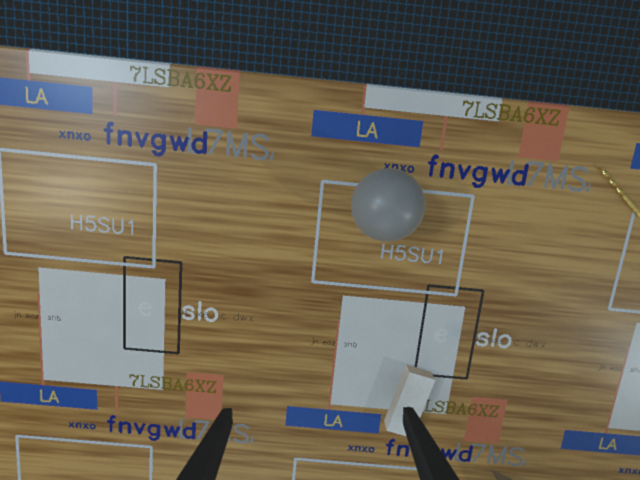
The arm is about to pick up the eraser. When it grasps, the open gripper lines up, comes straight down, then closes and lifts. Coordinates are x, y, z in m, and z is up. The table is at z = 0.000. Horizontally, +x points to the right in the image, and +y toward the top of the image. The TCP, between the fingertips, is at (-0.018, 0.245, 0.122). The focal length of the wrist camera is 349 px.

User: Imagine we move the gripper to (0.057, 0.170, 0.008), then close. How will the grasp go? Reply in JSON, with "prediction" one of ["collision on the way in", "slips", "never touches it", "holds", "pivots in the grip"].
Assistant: {"prediction": "holds"}

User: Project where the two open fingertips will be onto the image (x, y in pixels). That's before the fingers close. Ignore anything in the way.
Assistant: (365, 403) and (458, 402)

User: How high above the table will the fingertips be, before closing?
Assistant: 0.008 m

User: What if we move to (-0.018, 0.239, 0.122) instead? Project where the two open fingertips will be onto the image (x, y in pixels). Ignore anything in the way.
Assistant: (233, 427) and (402, 426)

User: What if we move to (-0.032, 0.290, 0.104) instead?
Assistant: (208, 301) and (368, 300)

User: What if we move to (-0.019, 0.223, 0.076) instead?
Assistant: (252, 396) and (381, 395)

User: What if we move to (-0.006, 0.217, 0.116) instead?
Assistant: (264, 461) and (423, 460)

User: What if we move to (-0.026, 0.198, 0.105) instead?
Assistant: (229, 475) and (375, 474)

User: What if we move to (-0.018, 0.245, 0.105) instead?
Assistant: (240, 392) and (394, 391)
